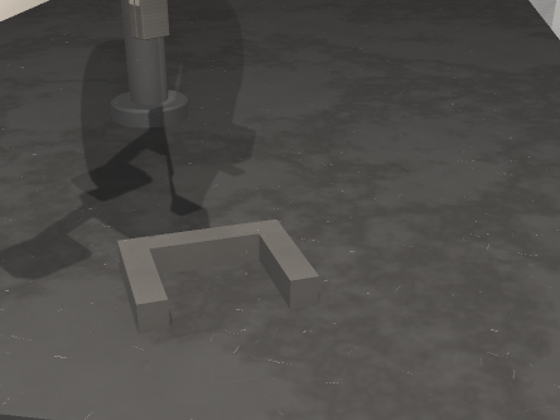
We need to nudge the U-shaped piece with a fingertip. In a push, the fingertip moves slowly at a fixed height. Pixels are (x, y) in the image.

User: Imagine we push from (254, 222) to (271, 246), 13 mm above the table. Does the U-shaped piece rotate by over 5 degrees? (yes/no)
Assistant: yes
